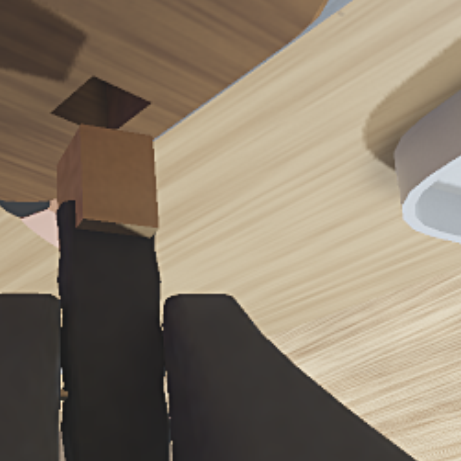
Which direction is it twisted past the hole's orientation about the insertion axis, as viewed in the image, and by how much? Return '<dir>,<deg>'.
counterclockwise,17
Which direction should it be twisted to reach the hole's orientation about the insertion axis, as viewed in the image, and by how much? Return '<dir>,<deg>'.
clockwise,17
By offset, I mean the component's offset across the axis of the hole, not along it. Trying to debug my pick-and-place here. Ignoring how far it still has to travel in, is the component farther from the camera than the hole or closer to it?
Closer
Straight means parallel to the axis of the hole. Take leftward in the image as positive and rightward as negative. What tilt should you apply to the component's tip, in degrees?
-2°
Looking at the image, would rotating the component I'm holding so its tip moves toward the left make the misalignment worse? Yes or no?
Yes
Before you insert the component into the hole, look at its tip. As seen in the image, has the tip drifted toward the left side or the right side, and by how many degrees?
The left side, 2 degrees
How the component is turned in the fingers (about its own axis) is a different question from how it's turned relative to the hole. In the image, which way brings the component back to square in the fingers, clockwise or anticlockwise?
anticlockwise
